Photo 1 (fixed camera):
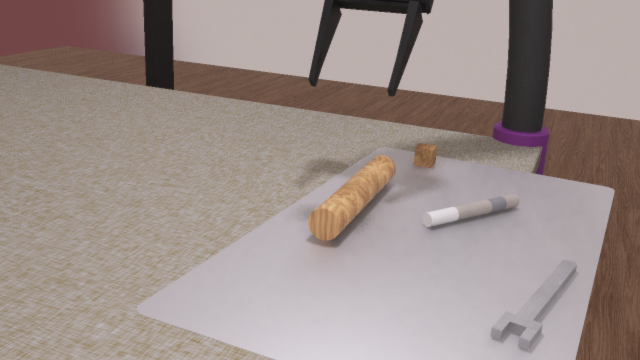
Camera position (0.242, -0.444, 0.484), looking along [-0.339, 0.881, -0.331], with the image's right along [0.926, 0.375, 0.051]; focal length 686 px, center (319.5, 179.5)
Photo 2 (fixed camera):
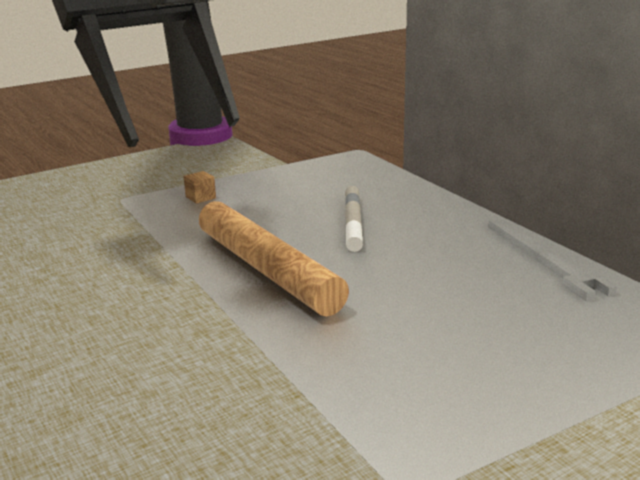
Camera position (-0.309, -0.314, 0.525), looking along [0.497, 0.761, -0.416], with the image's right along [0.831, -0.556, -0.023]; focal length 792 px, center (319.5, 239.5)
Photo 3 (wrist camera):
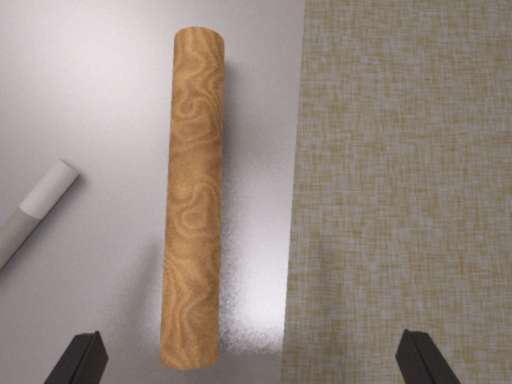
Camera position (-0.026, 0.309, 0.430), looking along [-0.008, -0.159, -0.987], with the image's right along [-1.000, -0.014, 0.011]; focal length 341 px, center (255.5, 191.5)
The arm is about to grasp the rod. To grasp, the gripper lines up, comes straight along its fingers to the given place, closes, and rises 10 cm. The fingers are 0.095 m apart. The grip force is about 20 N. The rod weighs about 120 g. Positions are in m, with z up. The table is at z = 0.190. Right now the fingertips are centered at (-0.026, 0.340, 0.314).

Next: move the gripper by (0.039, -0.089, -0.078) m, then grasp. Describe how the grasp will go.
The fingers miss it, and close on air.
